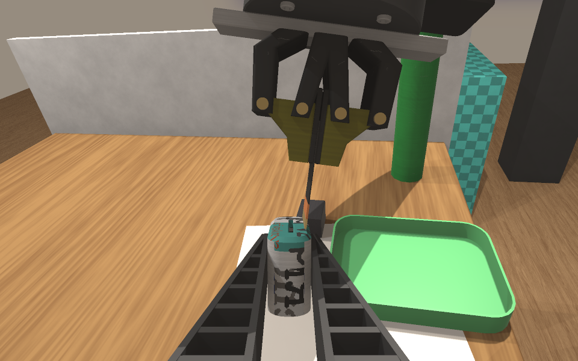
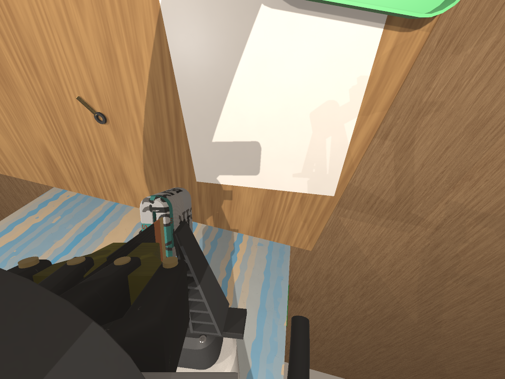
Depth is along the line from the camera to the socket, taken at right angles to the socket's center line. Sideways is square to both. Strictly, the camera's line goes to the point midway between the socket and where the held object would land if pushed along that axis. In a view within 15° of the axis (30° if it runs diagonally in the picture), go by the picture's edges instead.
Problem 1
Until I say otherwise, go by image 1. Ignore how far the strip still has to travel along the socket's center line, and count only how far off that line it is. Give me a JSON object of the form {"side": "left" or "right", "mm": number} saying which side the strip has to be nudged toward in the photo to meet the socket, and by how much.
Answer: {"side": "left", "mm": 5.6}

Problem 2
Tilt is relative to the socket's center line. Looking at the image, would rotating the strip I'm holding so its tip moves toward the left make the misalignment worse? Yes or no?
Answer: Yes

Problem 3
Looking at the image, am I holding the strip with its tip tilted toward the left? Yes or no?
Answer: Yes

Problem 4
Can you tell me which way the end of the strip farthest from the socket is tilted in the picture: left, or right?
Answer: Right

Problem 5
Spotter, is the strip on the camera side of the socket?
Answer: Yes

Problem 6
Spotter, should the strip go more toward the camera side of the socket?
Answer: No
